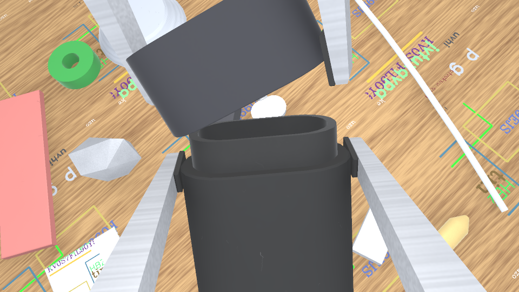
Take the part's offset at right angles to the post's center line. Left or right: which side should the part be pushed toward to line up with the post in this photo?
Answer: right

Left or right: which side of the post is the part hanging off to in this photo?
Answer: left

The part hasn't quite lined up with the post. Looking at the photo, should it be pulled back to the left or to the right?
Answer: It should be pulled back to the right.

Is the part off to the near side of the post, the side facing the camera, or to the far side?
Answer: near

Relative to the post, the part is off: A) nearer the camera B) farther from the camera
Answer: A

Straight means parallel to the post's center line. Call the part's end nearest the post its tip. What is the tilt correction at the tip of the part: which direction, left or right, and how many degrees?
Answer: Left, 24°

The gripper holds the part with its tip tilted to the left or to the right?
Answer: The tip is tilted to the right.

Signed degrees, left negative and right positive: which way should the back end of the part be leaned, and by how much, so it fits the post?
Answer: +24°
